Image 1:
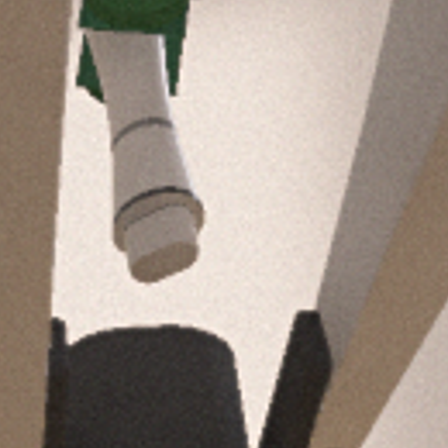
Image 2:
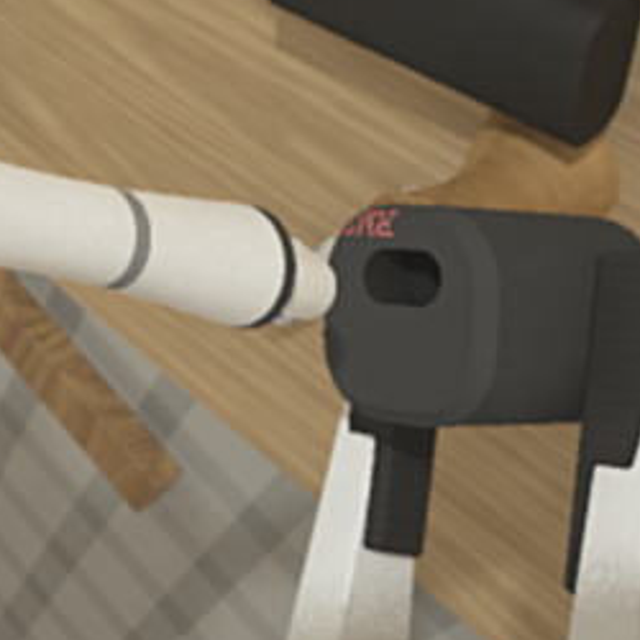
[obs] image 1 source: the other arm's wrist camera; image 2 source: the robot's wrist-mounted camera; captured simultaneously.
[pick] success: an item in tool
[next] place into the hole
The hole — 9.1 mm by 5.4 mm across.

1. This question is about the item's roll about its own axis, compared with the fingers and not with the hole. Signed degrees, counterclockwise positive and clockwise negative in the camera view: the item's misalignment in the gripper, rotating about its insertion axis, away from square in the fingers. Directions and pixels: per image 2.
-29°
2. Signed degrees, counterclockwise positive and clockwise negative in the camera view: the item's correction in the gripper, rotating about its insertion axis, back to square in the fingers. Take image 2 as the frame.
29°
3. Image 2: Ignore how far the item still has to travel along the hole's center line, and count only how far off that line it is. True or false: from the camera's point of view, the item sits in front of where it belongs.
True
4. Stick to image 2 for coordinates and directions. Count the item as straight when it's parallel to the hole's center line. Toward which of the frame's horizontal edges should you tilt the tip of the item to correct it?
Toward the top edge
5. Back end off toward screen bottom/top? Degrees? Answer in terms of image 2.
Toward screen top, 7°
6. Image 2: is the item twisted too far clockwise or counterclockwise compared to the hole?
clockwise
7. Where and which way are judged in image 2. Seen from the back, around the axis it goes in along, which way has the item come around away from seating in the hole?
Clockwise
